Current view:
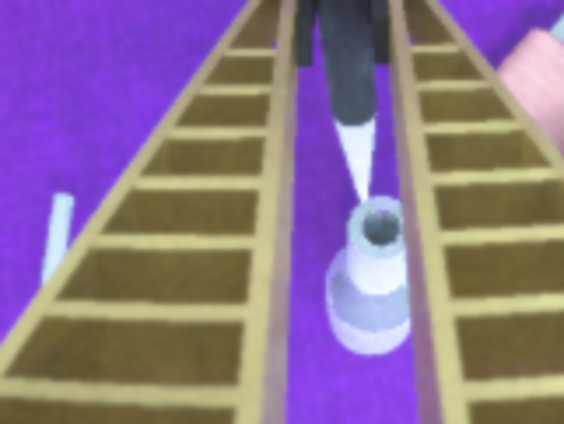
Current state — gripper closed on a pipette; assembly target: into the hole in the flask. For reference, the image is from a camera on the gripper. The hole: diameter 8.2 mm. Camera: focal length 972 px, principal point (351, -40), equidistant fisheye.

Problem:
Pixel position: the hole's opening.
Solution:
(381, 227)
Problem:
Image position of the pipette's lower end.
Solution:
(363, 197)
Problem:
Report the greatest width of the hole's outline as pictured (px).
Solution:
39
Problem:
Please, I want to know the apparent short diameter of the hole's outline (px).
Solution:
37
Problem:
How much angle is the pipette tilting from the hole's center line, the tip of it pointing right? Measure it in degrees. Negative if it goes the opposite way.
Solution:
3
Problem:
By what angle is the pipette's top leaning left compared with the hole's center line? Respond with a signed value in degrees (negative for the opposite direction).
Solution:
3
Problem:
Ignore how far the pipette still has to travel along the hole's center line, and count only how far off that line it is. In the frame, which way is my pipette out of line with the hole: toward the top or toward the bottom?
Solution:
top
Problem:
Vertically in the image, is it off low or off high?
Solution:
High
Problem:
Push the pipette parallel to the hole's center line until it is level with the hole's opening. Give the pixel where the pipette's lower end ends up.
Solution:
(362, 210)
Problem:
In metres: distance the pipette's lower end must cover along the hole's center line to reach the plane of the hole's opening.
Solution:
Unclear from nearly end-on: roughly 0.0060 to 0.0280 m. A look from the side would help.
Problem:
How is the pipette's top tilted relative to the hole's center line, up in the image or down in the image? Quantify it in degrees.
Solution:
9° up
